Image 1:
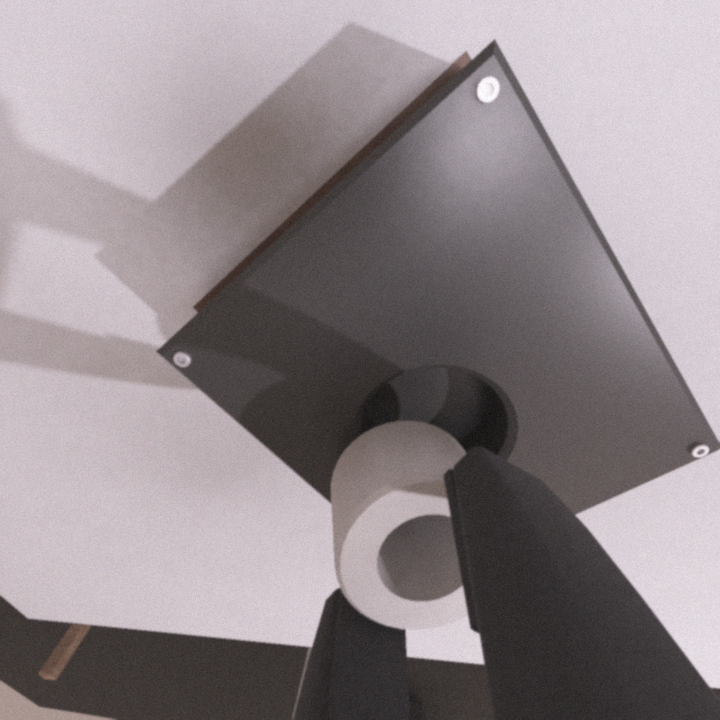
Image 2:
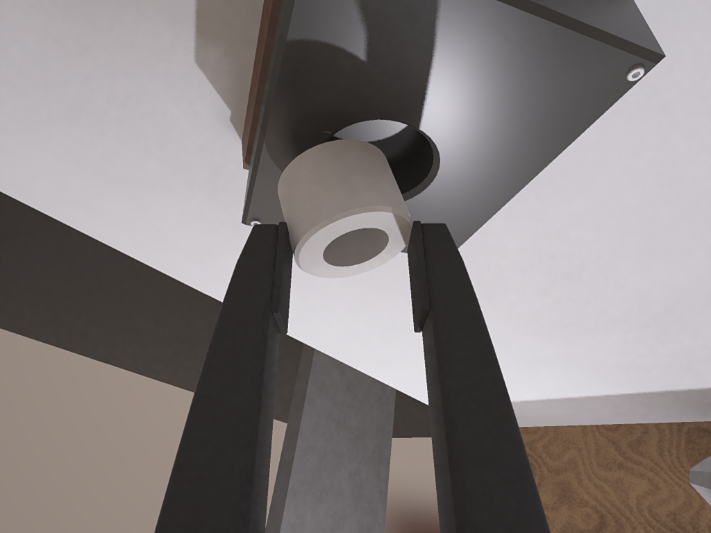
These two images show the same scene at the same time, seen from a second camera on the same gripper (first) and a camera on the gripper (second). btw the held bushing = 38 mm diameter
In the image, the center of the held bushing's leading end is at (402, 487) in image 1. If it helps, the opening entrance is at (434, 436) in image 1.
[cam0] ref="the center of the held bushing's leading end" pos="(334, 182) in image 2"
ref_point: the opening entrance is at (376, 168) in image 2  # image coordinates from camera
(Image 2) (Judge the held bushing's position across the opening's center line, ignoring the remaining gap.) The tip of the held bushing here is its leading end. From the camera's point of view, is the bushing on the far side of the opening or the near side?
The near side

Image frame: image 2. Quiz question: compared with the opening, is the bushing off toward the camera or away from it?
Toward it

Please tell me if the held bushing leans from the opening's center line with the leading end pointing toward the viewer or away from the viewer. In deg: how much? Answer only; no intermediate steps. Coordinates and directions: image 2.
0.7° toward

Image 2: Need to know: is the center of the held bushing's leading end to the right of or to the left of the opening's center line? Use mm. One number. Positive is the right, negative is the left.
-14.4

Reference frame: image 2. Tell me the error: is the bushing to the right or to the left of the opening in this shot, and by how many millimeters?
To the left, 14.4 millimeters

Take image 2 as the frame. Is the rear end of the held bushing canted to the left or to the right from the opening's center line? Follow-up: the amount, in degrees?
15.3° right

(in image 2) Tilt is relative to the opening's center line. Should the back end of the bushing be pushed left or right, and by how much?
Left, 15.3°
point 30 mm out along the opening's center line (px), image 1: (451, 530)
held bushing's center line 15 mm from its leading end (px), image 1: (415, 523)
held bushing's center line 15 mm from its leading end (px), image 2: (346, 218)
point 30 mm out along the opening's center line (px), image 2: (379, 242)
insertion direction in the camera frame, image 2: [-0.01, -0.88, 0.48]
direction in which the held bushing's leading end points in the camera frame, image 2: [-0.28, -0.85, 0.46]
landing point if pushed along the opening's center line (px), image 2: (334, 167)
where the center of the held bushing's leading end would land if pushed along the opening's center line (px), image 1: (401, 469)
